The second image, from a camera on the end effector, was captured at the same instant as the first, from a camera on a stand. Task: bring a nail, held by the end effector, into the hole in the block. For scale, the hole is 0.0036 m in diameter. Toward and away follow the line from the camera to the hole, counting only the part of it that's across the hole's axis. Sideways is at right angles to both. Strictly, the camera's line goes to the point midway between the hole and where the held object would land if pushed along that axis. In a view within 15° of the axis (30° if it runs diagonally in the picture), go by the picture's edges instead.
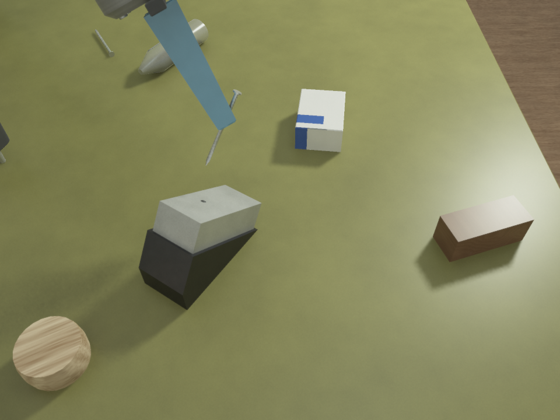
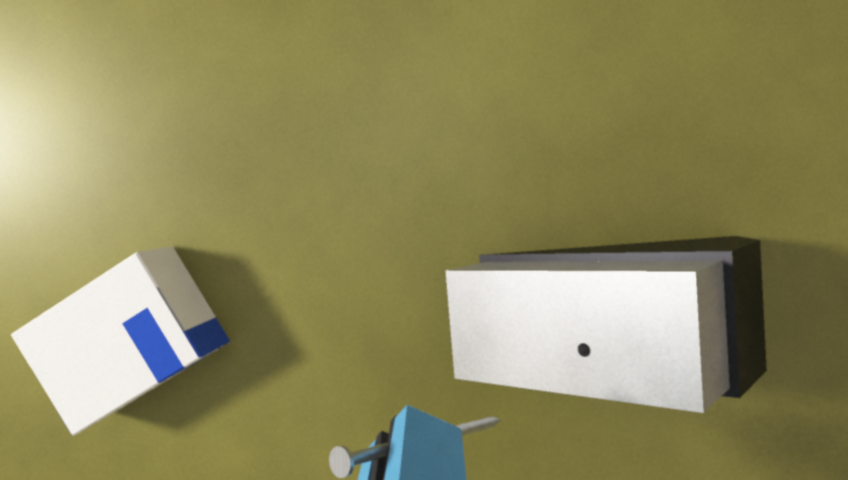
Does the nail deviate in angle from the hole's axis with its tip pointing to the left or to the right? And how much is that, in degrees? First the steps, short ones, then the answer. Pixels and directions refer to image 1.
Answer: Tip at [205, 165]
50 mm back along its center line: [235, 97]
If it were straight, that would be at [225, 92]
The difference has a component of 10.9 px to the right
At about 1.62 px/mm, that's 10.9 / 1.62 = 6.7 mm
Its tail end leans asin(6.7 / 50) = 8° that way, so its tip points to the left
So: 8 degrees left
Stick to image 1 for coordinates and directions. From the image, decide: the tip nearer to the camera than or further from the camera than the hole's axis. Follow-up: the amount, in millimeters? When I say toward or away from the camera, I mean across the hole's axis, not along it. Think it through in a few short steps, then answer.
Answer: Image 1: tip at [205, 165], hole at [203, 201]
Image 2: tip at [500, 419], hole at [583, 350]
Let g be the gap along the axis, d the offset away from image 1's camera, and s the offset to the right in image 1
s ≈ -4.4 mm
In image 1 it looks 23.3 mm out along the axis: 0.93 g + 0.37 d = 23.3
In image 2 it looks 26.1 mm out along the axis: 0.5 g + 0.86 d + 0.06 s = 26.1
Solving: g = 16.7 mm, d = 20.9 mm
So: 20.9 mm further
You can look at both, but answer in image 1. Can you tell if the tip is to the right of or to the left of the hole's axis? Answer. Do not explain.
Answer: Left
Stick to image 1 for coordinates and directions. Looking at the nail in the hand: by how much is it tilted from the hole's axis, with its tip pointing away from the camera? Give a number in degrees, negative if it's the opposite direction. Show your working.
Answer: If it were straight, the nail would be seen about 72° from end-on
It's seen about 67° from end-on
Its tail end leans 72 - 67 = 5° nearer to the camera, so its tip points further from the camera
So: 5
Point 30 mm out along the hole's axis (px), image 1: [215, 157]
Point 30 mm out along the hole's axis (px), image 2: [520, 381]
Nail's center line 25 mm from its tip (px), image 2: [437, 436]
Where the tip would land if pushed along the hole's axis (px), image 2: [534, 400]
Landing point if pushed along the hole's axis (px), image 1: [199, 188]
